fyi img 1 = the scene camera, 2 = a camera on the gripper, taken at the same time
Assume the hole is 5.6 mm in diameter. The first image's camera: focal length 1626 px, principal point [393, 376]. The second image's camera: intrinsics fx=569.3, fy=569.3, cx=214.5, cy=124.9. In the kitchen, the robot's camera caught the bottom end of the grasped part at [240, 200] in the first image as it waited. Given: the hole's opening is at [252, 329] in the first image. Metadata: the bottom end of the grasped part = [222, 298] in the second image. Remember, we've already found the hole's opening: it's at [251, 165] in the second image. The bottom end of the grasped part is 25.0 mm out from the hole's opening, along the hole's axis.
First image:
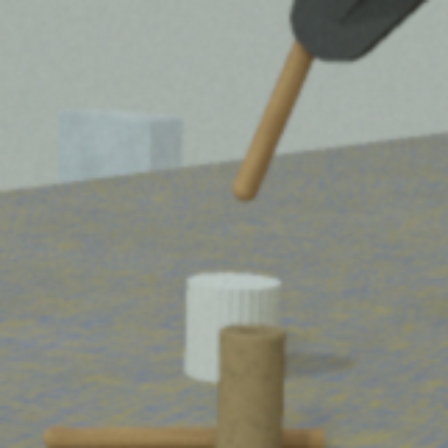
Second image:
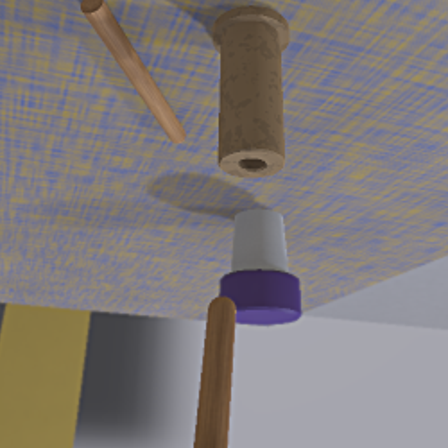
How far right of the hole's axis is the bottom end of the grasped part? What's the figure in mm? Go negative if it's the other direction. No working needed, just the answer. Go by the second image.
-5.2

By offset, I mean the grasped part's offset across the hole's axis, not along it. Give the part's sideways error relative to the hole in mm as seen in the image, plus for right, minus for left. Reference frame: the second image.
-5.2 mm
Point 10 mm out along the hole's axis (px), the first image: [254, 280]

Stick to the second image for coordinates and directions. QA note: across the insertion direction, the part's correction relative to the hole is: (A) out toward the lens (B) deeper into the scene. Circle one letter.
A

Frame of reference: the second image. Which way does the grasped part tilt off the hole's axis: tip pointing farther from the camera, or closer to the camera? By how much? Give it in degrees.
21° farther
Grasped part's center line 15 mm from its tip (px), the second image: [216, 379]
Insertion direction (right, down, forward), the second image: [0.03, -0.87, 0.49]

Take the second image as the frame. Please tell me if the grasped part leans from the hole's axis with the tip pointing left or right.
Right

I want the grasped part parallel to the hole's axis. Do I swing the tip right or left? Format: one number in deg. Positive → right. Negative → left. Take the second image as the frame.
-3
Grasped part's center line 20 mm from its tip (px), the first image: [279, 107]
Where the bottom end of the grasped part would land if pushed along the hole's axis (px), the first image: [236, 323]
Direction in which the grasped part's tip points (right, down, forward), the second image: [0.08, -0.64, 0.76]
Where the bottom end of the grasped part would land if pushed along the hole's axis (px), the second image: [225, 173]
